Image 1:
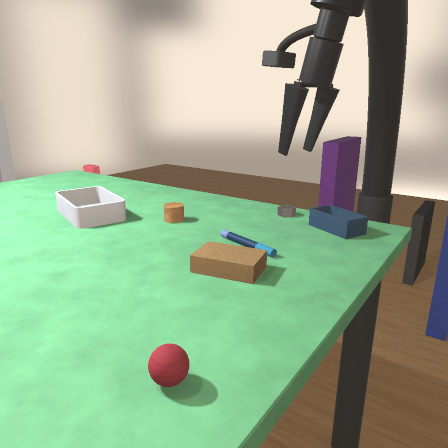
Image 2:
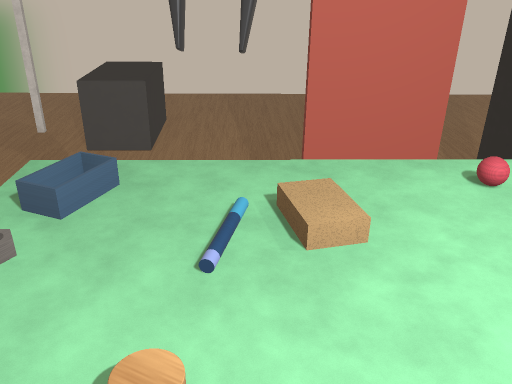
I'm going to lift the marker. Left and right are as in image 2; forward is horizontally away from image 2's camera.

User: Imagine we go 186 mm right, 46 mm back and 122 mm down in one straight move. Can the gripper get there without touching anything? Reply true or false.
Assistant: true
